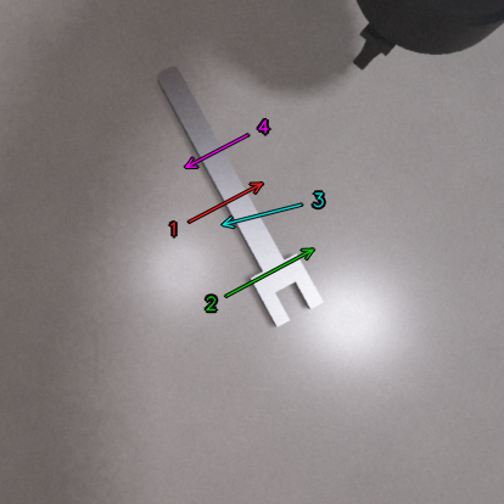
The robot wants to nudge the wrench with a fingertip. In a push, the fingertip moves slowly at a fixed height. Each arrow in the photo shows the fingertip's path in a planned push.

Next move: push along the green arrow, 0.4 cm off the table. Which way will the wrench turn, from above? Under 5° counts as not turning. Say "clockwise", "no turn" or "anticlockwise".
anticlockwise

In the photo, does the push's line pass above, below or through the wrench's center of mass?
Below it

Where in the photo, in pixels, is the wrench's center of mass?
(237, 201)

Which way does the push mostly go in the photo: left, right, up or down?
right

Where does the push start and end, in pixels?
From (226, 296) to (312, 249)
